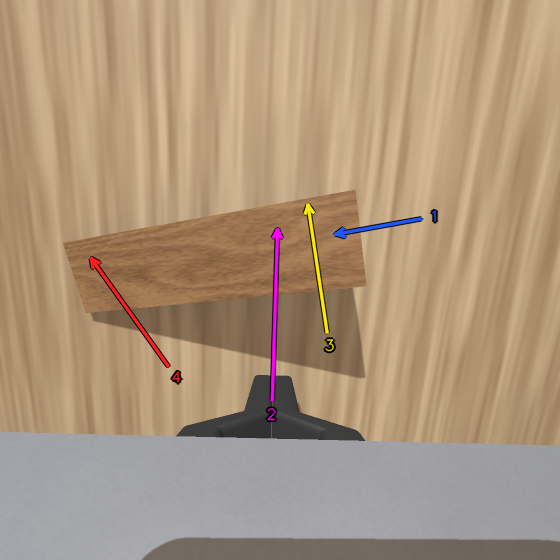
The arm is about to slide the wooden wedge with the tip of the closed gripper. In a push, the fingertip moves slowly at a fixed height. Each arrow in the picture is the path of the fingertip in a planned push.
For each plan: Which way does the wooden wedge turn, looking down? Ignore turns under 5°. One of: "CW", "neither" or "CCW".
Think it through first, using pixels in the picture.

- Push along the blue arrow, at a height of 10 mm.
Center of mass: (241, 252)
Path: (420, 218) to (336, 234)
The line of the push goes through the center of mass.
That leaves almost no lever to turn it.
Answer: neither
